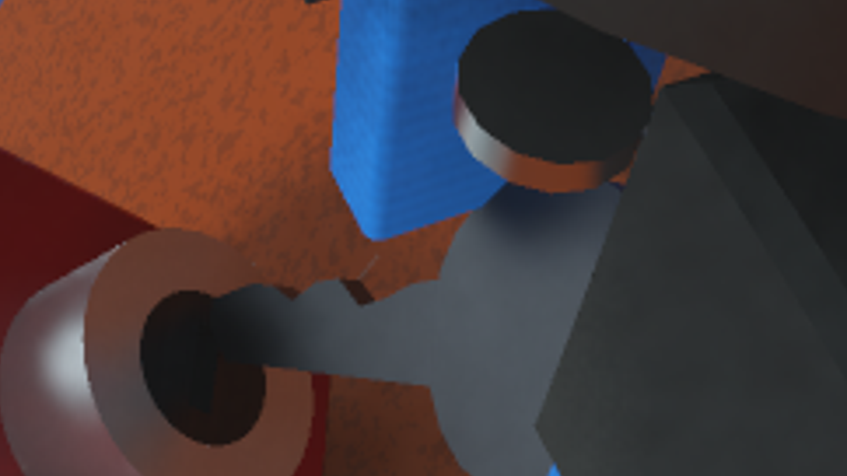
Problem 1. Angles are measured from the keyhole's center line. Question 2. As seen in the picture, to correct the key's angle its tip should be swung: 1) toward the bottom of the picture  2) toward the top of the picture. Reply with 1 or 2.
1
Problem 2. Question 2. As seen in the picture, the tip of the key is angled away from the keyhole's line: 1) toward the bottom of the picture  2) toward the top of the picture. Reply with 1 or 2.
2
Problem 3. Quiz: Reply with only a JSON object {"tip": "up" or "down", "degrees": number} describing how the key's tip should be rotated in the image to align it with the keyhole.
{"tip": "down", "degrees": 16}
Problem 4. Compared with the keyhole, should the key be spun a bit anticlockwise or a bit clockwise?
clockwise
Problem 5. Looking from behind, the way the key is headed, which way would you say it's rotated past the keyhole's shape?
Counterclockwise.
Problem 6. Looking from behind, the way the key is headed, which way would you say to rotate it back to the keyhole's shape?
Clockwise.
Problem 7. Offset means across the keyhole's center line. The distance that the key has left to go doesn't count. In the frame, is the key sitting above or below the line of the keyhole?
Above
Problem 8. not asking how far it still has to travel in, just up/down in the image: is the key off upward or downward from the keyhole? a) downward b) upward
b
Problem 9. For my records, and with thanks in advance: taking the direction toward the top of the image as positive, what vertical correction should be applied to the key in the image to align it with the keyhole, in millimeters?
-3.7 mm
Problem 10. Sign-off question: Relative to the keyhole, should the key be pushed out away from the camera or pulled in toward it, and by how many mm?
In toward the camera, 3.8 mm
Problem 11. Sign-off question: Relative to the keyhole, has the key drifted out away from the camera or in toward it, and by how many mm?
Out away from the camera, 3.8 mm
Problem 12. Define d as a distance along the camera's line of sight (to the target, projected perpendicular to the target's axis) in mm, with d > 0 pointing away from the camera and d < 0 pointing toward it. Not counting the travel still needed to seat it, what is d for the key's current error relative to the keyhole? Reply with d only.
3.8
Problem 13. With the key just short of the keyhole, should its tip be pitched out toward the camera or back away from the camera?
Out toward the camera
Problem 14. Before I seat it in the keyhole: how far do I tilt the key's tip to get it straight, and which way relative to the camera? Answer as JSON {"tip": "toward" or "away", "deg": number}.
{"tip": "toward", "deg": 13}
